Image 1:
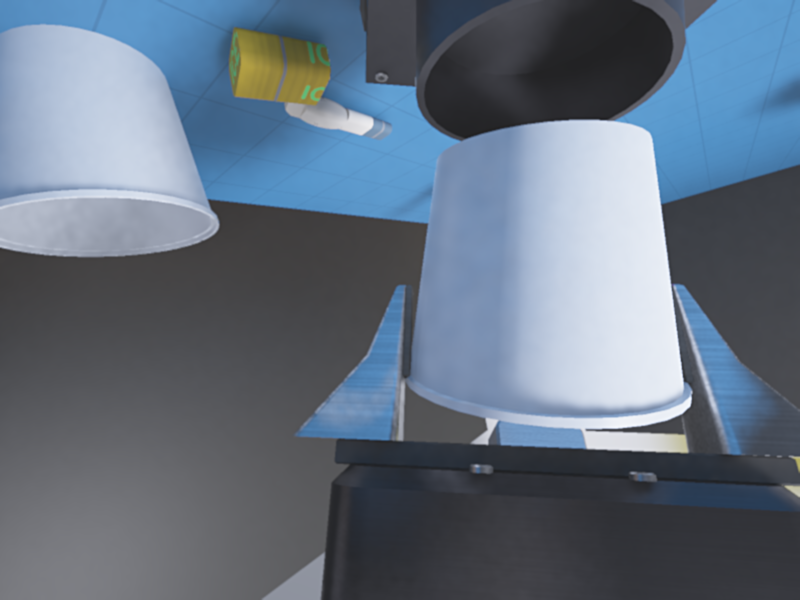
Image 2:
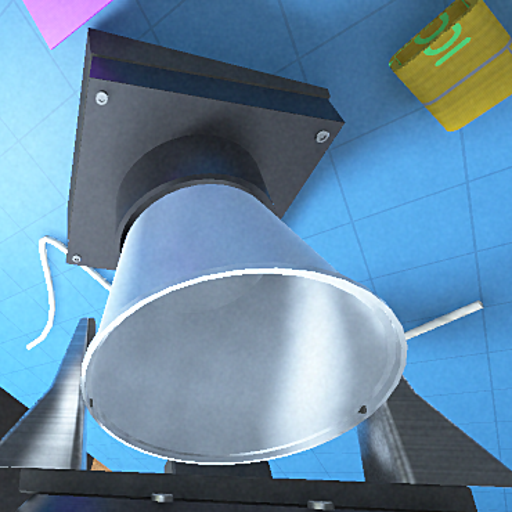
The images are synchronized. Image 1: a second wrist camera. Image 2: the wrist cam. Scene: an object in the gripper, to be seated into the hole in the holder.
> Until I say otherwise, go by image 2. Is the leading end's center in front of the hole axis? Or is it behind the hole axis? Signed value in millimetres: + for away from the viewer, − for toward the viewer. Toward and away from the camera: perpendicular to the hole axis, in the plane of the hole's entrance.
-7

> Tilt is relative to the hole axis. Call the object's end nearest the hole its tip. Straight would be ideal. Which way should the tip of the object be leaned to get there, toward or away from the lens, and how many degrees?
Toward the lens, 9°

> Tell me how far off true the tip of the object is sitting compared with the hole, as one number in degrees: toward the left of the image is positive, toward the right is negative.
2°

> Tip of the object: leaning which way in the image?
Left

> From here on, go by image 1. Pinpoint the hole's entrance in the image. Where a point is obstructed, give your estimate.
(536, 91)

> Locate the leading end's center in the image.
(535, 157)

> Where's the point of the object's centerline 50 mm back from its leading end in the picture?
(532, 336)

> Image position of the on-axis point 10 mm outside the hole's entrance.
(536, 128)

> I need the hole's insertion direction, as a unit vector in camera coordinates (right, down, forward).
[0.01, -1.00, 0.07]

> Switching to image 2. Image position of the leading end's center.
(196, 257)

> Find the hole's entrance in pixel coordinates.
(192, 246)

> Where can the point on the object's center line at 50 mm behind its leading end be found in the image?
(220, 358)

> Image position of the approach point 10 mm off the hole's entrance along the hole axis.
(195, 263)

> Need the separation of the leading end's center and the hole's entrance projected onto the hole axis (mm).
14 mm

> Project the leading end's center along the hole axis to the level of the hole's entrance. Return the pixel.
(192, 231)

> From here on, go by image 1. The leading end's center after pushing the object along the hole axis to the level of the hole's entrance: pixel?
(534, 106)
